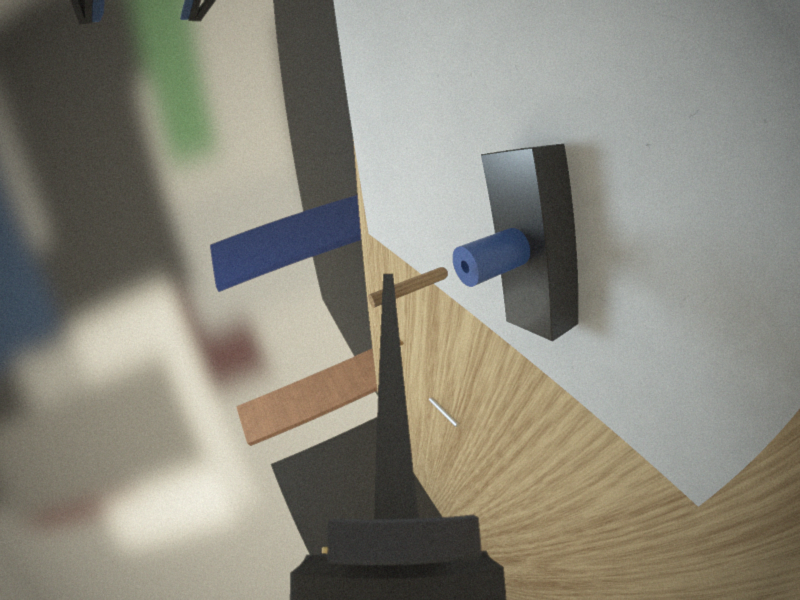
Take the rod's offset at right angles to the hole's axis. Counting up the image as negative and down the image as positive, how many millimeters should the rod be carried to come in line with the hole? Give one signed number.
+1.1 mm
